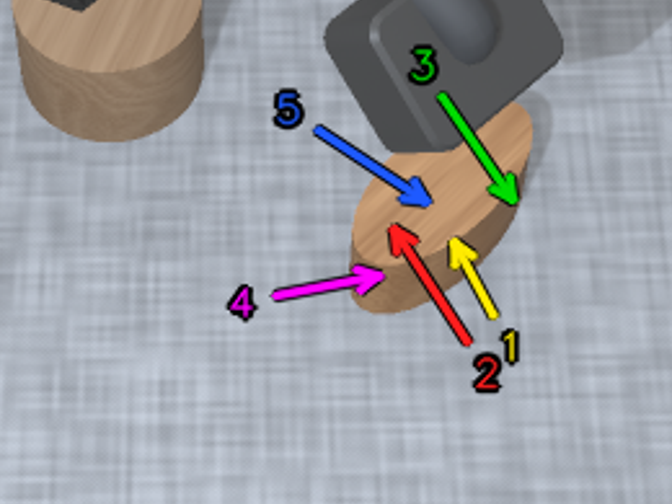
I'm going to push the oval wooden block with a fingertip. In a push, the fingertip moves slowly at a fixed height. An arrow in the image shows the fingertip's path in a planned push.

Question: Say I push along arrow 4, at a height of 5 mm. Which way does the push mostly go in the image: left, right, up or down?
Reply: right

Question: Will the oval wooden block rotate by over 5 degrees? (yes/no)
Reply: yes
